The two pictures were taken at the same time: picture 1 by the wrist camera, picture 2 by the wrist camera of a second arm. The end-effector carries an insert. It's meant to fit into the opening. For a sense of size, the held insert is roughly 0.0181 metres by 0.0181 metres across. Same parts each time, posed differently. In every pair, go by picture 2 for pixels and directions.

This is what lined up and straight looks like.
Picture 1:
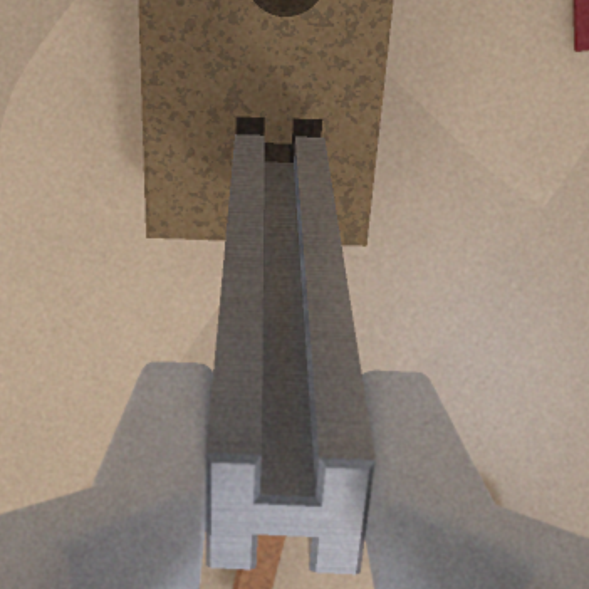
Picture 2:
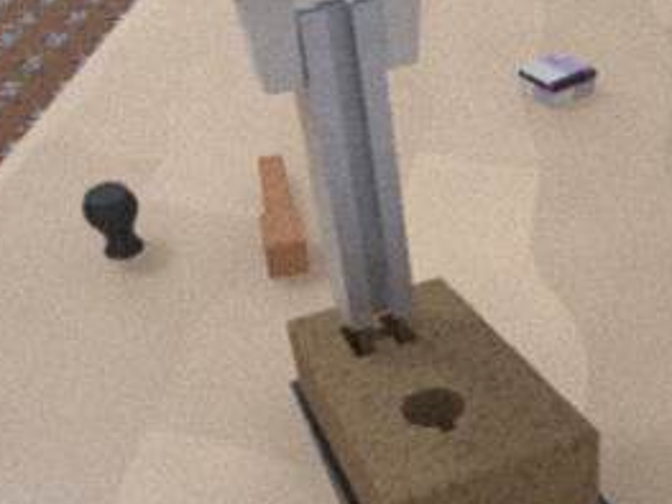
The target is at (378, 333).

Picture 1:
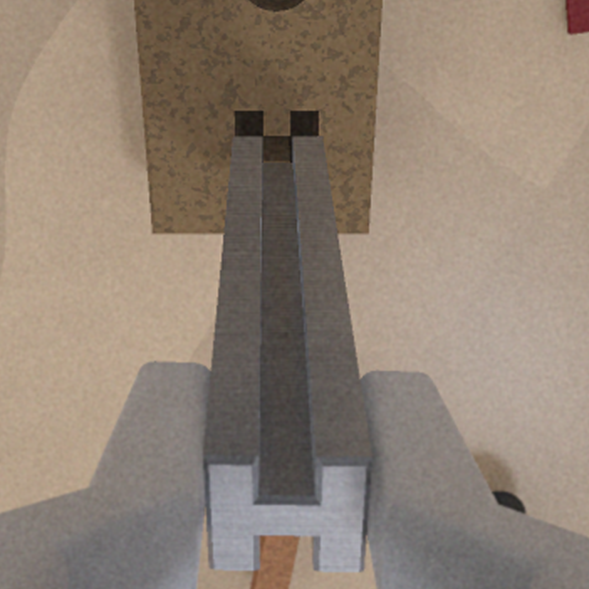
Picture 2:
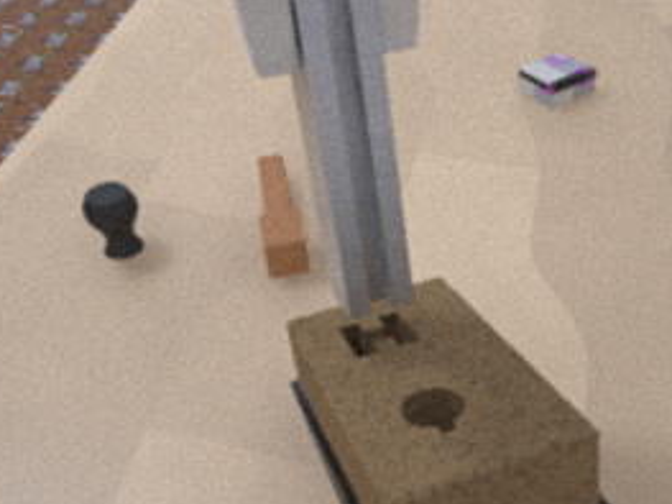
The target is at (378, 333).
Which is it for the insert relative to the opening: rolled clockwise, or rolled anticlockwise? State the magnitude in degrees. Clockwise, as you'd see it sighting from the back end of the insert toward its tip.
0°
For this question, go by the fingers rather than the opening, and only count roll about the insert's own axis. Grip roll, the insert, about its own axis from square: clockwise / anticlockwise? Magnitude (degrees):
Anticlockwise, 2°
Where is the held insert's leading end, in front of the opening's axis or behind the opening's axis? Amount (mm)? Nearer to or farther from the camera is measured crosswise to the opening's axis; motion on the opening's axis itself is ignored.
Behind, 0.1 mm
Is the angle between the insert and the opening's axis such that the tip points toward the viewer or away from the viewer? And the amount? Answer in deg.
0°
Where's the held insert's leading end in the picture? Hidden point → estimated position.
(372, 297)
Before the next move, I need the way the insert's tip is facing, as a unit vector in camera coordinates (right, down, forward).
[0.13, 0.84, 0.52]

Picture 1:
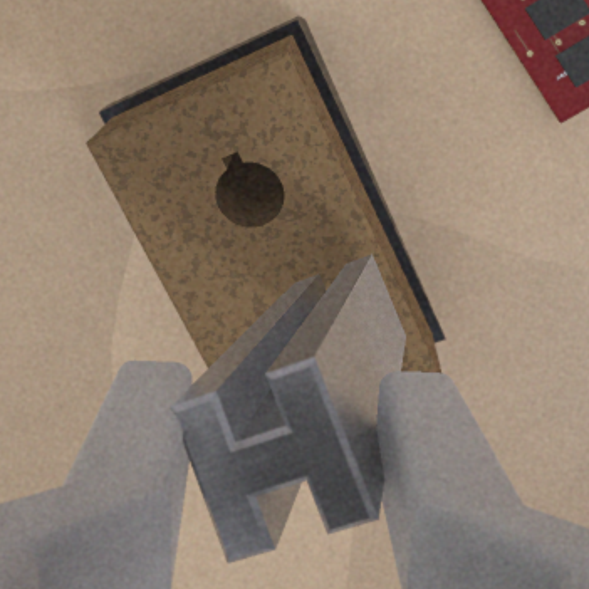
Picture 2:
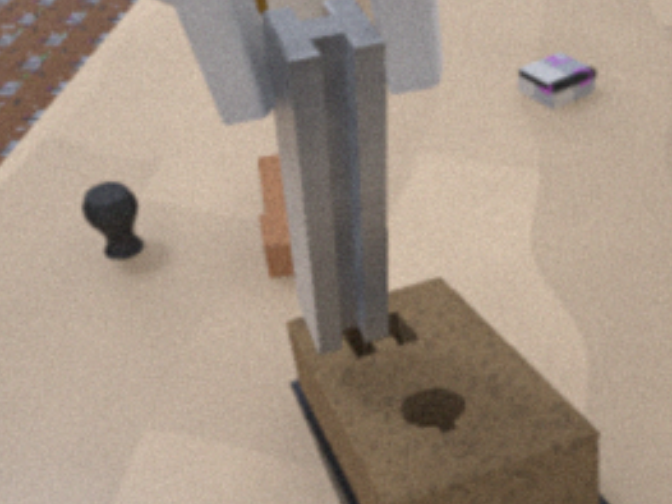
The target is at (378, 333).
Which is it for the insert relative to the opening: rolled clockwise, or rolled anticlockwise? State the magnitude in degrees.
Clockwise, 1°
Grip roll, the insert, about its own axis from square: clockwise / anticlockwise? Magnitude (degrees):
Anticlockwise, 24°
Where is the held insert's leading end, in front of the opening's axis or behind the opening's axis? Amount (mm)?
In front, 14.3 mm
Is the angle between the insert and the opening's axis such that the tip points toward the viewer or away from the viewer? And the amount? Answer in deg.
Away, 18°
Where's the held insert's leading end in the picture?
(343, 322)
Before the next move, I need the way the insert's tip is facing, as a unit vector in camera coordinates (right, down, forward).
[0.01, 0.65, 0.76]

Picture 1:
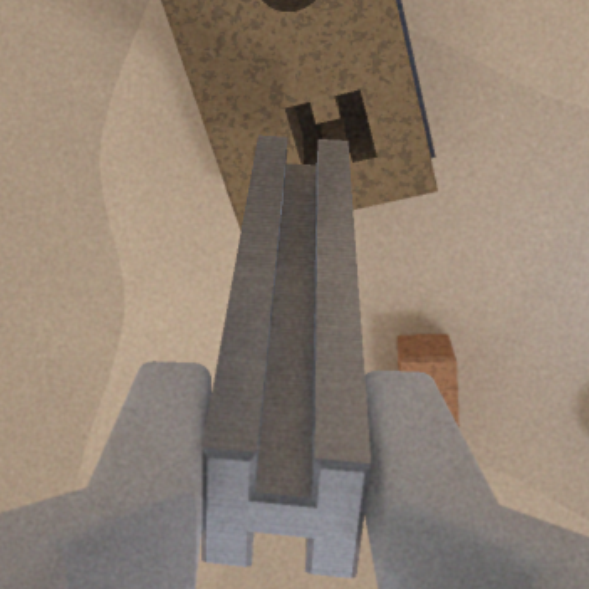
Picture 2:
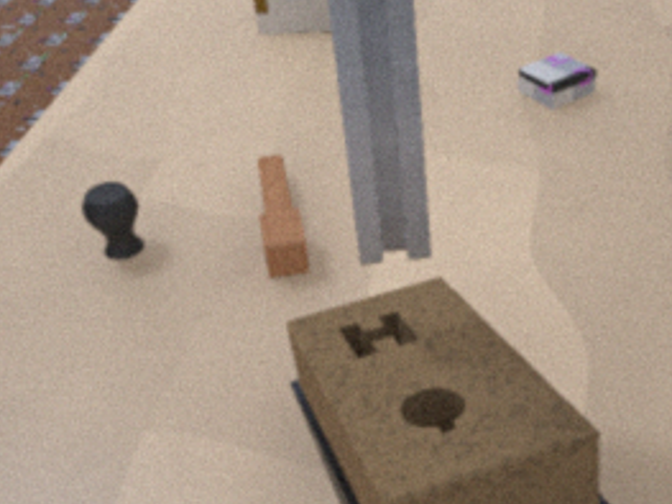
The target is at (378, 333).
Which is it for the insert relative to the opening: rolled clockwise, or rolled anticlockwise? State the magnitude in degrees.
Clockwise, 18°
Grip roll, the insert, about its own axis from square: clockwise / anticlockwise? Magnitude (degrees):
0°
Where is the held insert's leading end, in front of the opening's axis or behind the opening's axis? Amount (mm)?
In front, 2.6 mm
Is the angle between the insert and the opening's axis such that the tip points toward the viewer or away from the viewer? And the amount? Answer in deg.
0°
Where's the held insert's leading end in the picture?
(394, 247)
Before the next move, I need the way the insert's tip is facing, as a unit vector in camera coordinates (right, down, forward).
[0.09, 0.85, 0.52]

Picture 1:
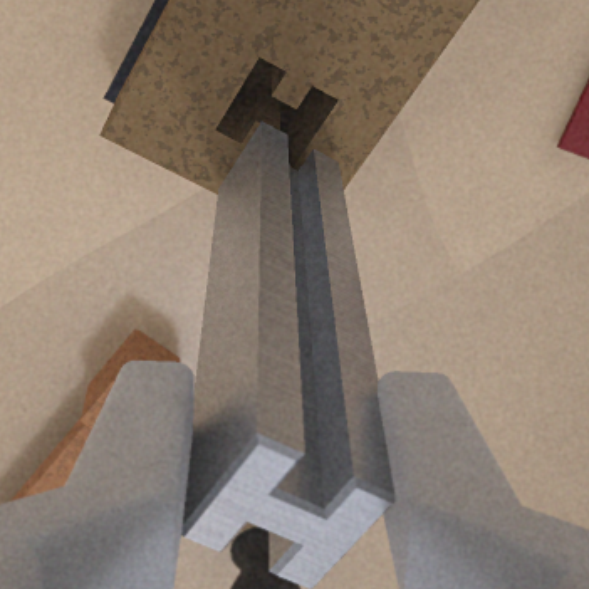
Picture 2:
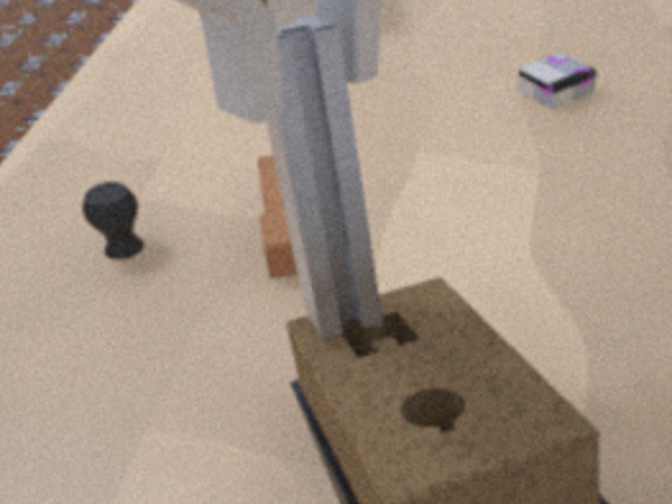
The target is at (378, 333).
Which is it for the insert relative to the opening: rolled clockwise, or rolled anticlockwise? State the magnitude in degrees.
0°
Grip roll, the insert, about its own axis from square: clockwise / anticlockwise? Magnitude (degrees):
Clockwise, 28°
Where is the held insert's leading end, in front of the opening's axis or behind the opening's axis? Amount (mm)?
Behind, 8.8 mm
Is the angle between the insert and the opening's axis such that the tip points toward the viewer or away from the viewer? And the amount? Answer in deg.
0°
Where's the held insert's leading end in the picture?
(343, 318)
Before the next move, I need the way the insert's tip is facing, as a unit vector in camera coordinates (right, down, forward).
[0.13, 0.84, 0.52]

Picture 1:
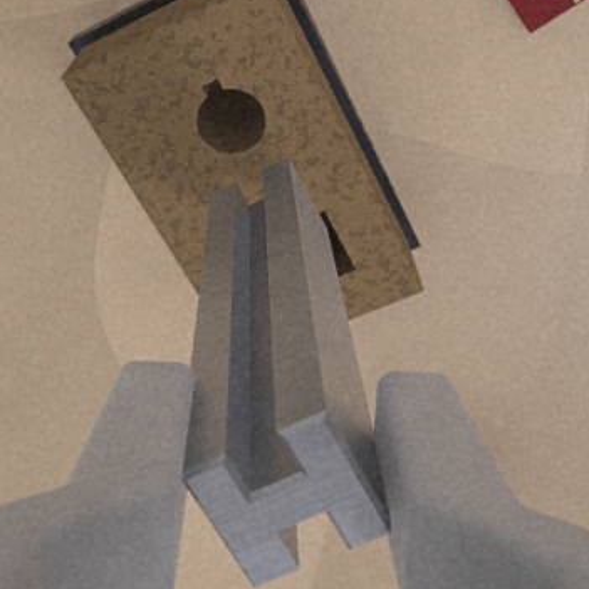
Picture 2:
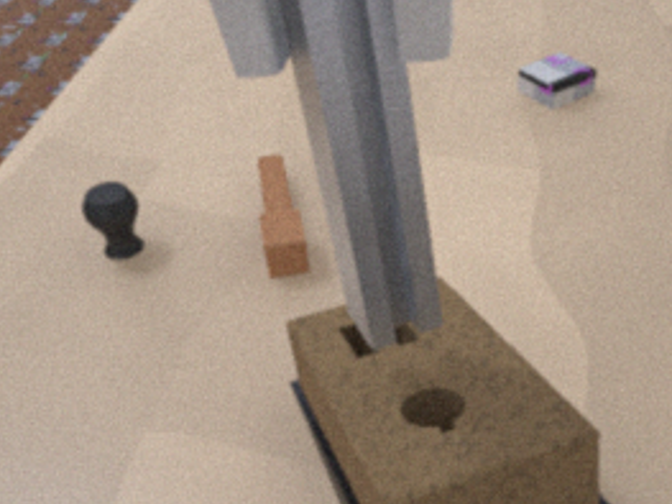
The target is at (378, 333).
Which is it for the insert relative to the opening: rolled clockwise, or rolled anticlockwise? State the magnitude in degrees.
Anticlockwise, 1°
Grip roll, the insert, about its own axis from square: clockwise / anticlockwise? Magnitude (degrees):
Anticlockwise, 29°
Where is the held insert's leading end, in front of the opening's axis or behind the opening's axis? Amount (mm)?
In front, 23.2 mm
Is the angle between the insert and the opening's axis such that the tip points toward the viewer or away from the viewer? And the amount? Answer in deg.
Away, 5°
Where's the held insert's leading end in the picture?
(395, 321)
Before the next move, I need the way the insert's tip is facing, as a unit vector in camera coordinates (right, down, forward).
[0.16, 0.79, 0.59]
